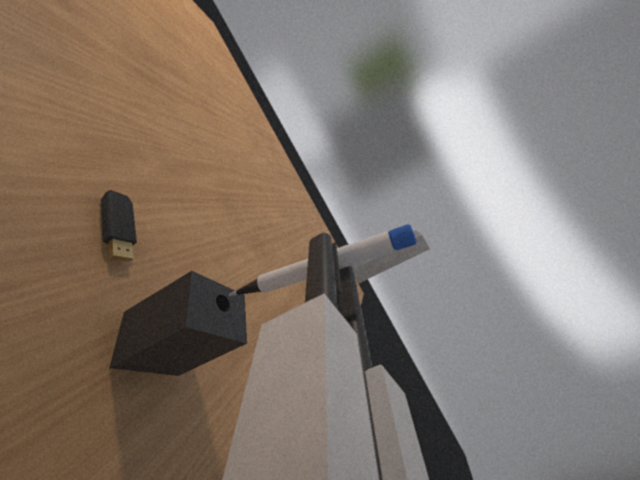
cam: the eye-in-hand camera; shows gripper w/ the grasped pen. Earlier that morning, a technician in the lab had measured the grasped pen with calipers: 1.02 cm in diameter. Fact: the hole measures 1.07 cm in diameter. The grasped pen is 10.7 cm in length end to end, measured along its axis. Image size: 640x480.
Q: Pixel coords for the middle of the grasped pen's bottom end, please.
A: [229, 295]

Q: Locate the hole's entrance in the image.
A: [223, 303]

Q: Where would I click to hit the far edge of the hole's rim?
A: [228, 300]

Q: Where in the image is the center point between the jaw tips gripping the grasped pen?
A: [332, 257]

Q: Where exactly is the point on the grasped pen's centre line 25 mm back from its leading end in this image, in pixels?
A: [265, 283]

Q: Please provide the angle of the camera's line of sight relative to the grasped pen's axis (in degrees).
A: 51 deg

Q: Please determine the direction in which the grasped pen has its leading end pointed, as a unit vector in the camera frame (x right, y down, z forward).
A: [-0.89, 0.33, 0.31]

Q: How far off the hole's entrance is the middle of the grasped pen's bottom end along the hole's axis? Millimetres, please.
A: 4 mm

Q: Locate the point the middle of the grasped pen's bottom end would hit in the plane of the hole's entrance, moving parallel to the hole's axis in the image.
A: [224, 297]

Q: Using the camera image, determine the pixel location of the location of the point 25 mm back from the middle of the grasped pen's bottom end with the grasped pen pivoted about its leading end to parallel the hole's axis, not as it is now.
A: [263, 276]

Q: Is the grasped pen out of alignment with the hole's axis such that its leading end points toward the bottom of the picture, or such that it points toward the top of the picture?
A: up

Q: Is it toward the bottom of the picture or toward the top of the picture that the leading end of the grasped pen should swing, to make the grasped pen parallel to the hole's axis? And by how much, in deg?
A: down, 9 deg

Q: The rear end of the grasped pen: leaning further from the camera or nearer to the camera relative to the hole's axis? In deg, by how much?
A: nearer, 2 deg

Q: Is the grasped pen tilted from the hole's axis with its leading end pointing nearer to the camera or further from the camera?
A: further

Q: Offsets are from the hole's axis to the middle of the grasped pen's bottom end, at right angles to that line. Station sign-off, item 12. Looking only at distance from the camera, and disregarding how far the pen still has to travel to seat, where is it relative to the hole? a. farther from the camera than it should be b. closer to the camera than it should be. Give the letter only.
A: a

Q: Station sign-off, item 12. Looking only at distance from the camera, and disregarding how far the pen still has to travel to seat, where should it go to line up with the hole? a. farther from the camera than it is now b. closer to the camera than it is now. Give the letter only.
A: b

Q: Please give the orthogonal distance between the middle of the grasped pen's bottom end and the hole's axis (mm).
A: 4 mm
